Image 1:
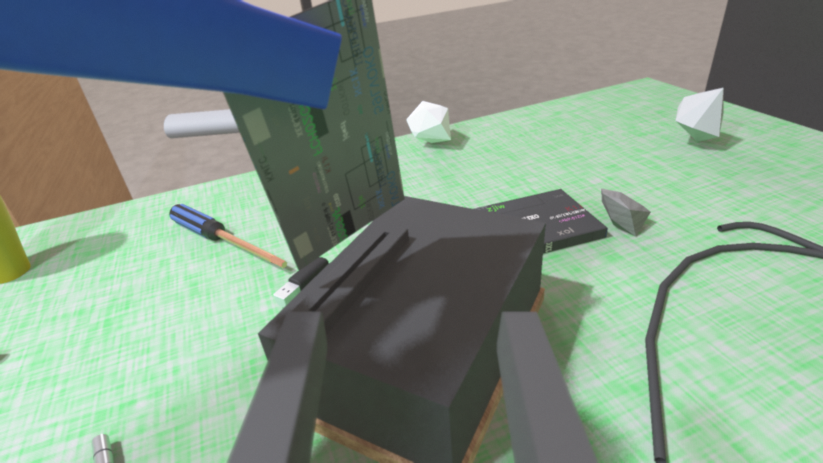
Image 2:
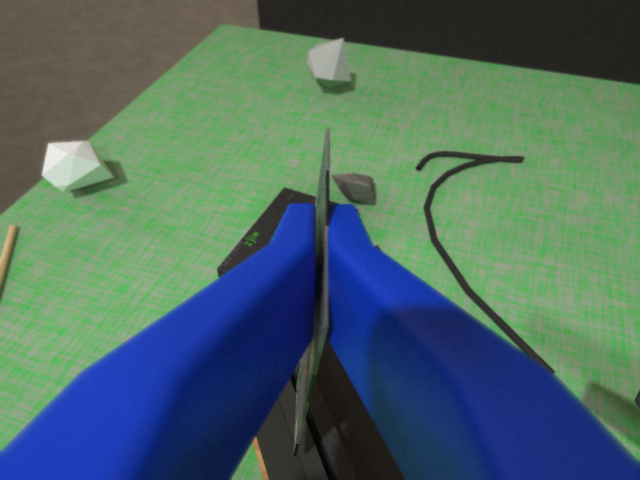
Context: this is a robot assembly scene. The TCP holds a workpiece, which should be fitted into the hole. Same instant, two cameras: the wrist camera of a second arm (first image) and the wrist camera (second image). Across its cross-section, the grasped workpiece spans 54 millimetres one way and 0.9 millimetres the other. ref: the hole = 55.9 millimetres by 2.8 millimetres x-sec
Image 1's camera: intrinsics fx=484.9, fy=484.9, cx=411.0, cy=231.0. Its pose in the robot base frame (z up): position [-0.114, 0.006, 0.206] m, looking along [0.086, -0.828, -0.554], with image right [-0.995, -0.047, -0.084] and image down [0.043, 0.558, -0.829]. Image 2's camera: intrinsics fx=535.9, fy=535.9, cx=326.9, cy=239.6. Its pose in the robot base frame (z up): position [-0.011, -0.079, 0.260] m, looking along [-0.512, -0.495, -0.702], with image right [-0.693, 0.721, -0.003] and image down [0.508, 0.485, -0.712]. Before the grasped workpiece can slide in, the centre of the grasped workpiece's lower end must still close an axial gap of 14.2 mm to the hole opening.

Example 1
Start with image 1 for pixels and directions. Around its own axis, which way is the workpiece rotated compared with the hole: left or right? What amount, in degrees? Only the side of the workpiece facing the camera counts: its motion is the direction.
21° left
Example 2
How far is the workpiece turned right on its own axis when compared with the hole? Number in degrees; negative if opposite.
-21
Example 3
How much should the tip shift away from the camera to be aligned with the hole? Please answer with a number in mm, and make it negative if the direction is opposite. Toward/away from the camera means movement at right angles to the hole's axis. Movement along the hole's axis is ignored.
-4.0
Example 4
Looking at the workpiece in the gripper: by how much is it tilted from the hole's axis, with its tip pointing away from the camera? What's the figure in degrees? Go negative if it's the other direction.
10
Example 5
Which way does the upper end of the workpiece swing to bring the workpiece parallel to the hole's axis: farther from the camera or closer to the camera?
farther
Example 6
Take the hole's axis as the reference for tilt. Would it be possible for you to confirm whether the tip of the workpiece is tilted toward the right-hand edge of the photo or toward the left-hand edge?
It is tilted toward the right-hand edge.
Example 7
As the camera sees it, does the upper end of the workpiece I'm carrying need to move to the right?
Yes
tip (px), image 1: [354, 232]
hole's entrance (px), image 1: [353, 267]
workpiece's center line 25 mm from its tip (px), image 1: [341, 184]
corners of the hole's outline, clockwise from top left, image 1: [384, 231], [389, 232], [314, 312], [308, 310]
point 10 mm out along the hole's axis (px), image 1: [349, 248]
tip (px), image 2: [298, 373]
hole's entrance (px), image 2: [305, 406]
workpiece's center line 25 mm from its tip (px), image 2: [304, 340]
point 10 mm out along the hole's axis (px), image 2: [304, 392]
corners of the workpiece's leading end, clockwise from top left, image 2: [300, 307], [302, 307], [296, 451], [293, 451]
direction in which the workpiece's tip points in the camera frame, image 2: [-0.11, 0.60, 0.79]
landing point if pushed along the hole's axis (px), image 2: [300, 394]
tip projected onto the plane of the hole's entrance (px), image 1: [359, 260]
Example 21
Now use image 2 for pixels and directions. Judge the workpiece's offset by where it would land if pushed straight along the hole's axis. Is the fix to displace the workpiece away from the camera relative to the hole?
No
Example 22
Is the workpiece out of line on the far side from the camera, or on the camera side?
On the far side from the camera, 4.9 mm.
